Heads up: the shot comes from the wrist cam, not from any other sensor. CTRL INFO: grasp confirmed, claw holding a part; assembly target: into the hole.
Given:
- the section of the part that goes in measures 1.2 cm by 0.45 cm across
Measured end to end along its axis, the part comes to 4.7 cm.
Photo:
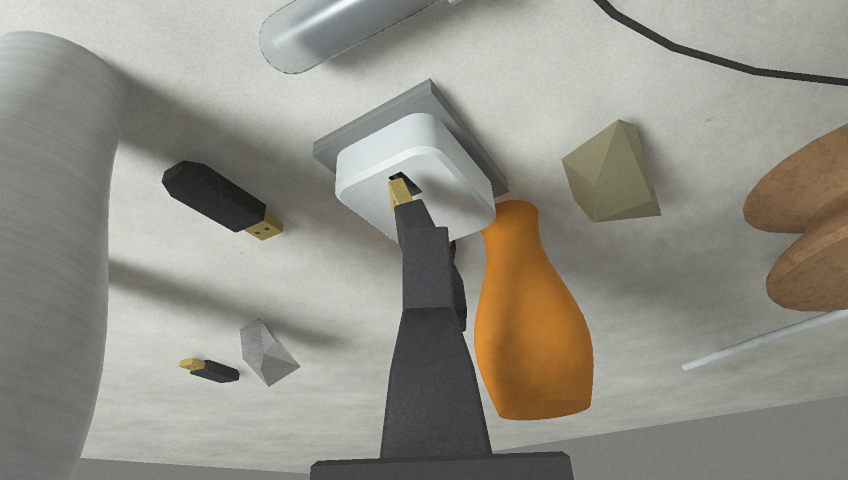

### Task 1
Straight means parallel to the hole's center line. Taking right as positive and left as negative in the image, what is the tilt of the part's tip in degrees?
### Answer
-16°

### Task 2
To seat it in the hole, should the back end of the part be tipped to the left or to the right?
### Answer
left

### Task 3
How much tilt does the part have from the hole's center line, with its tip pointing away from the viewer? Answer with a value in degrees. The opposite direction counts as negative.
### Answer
9

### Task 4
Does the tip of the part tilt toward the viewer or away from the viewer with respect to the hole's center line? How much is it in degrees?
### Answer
9 degrees away

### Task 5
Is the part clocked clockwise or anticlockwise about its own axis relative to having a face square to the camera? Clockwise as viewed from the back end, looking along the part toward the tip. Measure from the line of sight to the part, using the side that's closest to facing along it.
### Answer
Clockwise

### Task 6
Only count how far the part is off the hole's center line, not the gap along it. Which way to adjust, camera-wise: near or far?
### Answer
Far.

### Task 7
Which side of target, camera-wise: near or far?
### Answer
Near.

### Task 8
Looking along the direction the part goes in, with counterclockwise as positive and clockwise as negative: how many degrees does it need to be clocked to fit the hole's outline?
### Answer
31°

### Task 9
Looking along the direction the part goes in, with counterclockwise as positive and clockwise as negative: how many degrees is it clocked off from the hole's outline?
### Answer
-31°
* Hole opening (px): (405, 184)
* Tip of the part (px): (396, 193)
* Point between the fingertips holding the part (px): (425, 263)
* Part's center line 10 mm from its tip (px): (407, 216)
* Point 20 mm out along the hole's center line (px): (408, 237)
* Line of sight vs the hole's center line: 51 degrees
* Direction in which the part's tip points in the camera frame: [-0.33, -0.71, 0.62]
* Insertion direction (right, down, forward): [-0.06, -0.84, 0.53]
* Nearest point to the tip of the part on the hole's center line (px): (406, 203)
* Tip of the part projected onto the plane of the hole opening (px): (396, 174)
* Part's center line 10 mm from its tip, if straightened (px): (397, 221)
